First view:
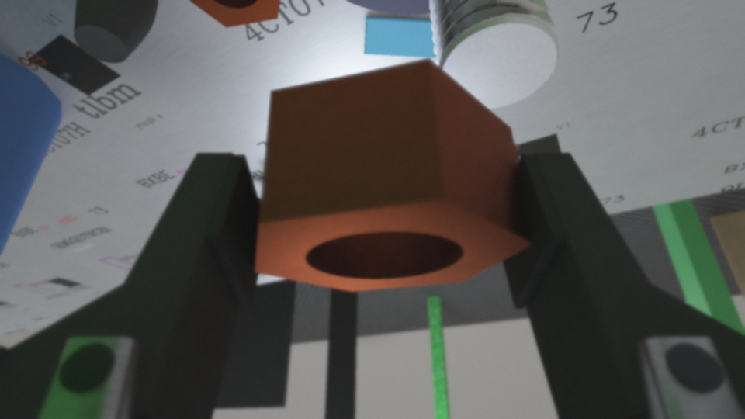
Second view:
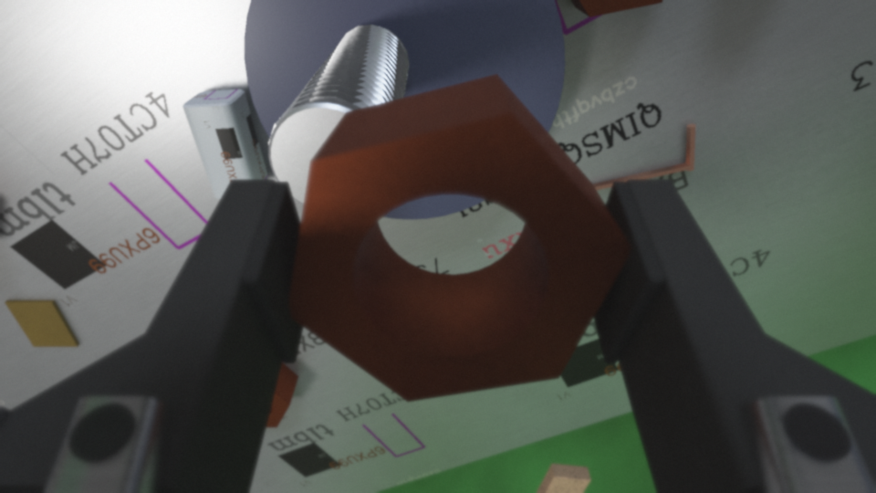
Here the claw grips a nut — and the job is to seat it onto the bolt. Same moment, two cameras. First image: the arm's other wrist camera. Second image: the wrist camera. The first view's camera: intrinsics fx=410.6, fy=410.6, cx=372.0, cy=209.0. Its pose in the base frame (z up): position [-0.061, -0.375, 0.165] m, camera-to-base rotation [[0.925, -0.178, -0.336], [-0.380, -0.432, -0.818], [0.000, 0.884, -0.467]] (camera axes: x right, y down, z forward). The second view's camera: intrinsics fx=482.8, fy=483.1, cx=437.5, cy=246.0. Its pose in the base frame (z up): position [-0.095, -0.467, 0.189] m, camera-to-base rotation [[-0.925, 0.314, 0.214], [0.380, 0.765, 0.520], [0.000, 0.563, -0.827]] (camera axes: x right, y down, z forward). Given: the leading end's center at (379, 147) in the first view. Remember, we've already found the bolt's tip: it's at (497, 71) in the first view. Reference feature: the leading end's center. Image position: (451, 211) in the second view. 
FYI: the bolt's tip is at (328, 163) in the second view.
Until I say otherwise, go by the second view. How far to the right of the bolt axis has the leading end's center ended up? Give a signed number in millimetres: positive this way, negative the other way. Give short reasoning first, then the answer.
Leading end at (451, 211), bolt at (328, 163)
Gap along the axis ≈ 18.6 mm
Pushed straight on, it lands at (449, 163)
Its miss has a component of 118.5 px to the right
Scale that way ≈ 5.22 px/mm
Offset = 118.5 / 5.22 = 22.7 mm
So: 22.7
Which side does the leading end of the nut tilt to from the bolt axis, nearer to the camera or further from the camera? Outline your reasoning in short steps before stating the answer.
Leading end at (451, 211)
20 mm back along its center line: (450, 281)
If it were straight, that would be at (454, 290)
The difference has a component of 7.4 px nearer to the camera
At about 6.32 px/mm, that's 7.4 / 6.32 = 1.2 mm
Its back end leans asin(1.2 / 20) = 3° that way, so its leading end points further from the camera
So: further
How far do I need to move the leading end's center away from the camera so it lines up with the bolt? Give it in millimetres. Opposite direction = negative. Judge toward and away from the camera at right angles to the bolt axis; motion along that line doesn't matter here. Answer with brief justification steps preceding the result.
The second view: leading end at (451, 211), bolt at (328, 163)
The first view: leading end at (379, 147), bolt at (497, 71)
Let g be the gap along the axis, d the offset away from the second view's camera, and s the offset to the right in the second view
s ≈ 22.7 mm
In the second view it looks -1.4 mm out along the axis: 0.46 g + 0.86 d - 0.23 s = -1.4
In the first view it looks 7.0 mm out along the axis: 0.72 g - 0.56 d - 0.41 s = 7.0
Solving: g = 18.4 mm, d = -5.4 mm
So: 5.4
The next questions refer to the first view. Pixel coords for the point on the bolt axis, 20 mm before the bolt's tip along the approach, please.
(513, 154)
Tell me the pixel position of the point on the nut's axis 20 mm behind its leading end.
(384, 256)
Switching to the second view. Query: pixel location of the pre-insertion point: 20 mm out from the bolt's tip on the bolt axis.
(304, 215)
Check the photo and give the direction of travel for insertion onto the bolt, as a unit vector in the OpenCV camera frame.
[0.00, -0.56, 0.83]
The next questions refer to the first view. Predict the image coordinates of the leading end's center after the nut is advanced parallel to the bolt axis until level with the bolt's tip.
(378, 71)
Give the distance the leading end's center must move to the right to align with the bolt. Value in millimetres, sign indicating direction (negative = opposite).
22.8
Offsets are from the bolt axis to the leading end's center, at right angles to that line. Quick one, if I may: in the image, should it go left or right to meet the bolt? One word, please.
right
